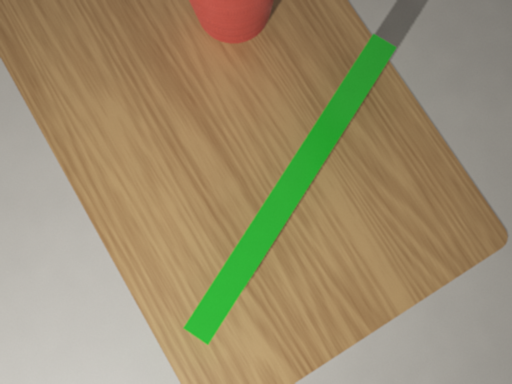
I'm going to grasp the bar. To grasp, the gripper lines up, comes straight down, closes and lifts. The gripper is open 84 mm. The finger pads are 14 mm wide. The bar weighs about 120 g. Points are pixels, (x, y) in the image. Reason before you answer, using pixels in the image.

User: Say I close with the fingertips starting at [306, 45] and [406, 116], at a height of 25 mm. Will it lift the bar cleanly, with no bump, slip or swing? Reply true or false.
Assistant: Way in: clear.
The fingers overlap it by 6 mm from their tips.
Width at the pads: 18 mm
Once gripped, the pads press on it about 5° from head-on.
Weight: about 120 g
Center of mass: [292, 184], 83 mm horizontally from the middle of where it's gripped
The pads can hold that.
Answer: true
